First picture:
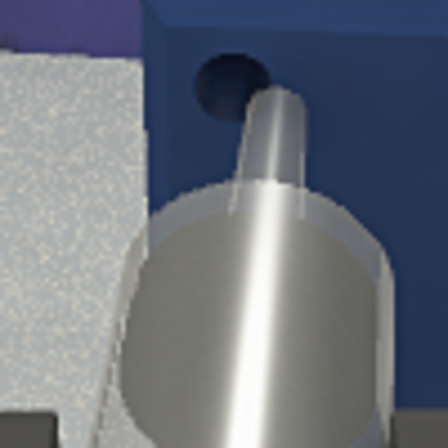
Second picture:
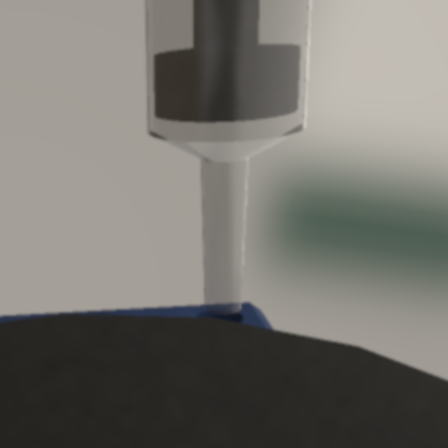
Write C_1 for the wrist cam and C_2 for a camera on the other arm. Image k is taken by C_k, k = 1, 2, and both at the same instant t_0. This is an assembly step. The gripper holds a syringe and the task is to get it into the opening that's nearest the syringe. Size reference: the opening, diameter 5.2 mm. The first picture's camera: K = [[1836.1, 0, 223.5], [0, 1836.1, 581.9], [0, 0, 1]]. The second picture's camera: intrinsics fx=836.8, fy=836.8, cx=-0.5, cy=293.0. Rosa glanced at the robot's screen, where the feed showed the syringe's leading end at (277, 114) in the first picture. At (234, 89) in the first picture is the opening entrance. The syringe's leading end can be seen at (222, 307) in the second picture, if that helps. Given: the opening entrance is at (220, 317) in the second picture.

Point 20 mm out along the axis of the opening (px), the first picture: (208, 269)
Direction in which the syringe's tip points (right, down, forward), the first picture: [0.08, -0.71, 0.70]
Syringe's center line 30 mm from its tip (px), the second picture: (225, 24)
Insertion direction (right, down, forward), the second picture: [0.08, 0.94, 0.33]
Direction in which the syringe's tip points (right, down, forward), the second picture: [0.08, 0.94, 0.33]
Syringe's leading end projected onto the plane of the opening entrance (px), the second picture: (222, 327)
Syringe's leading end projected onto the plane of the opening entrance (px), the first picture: (279, 95)
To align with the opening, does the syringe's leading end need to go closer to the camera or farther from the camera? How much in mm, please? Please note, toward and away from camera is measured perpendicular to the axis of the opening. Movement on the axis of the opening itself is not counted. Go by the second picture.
Farther, 3.0 mm
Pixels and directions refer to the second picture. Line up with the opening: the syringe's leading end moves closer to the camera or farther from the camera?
Farther
